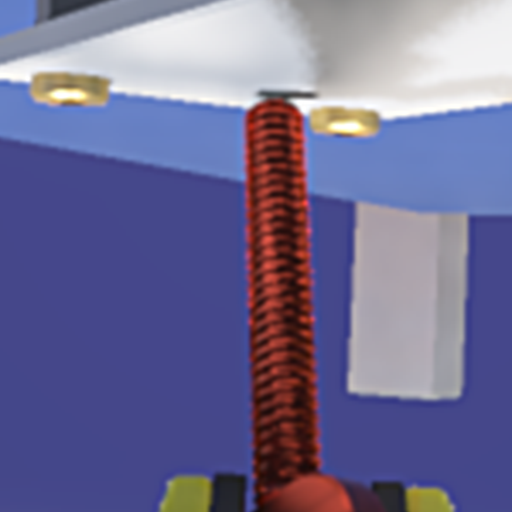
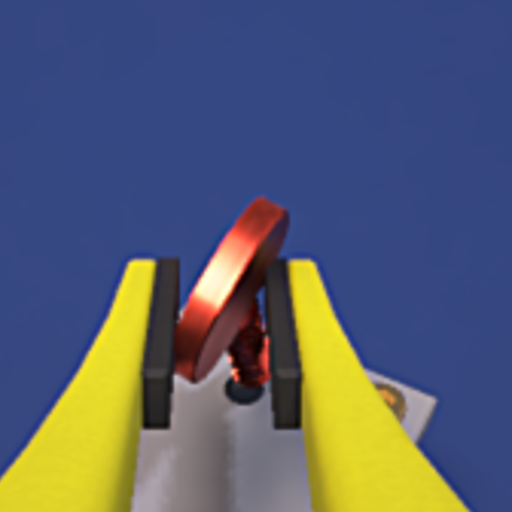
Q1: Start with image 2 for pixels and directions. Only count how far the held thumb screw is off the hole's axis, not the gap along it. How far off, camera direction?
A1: 2 mm too far from the camera.

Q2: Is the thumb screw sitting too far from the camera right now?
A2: Yes

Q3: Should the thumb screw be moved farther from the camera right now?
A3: No

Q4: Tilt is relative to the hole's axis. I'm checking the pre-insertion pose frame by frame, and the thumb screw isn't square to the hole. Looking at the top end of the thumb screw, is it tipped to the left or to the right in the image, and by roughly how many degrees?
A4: To the left, about 3°

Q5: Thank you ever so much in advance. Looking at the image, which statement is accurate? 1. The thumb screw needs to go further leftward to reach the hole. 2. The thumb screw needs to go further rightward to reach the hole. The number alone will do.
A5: 1

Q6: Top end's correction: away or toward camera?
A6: away

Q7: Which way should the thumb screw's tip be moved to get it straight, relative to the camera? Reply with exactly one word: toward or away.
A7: toward

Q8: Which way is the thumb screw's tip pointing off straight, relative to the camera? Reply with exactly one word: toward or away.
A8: away
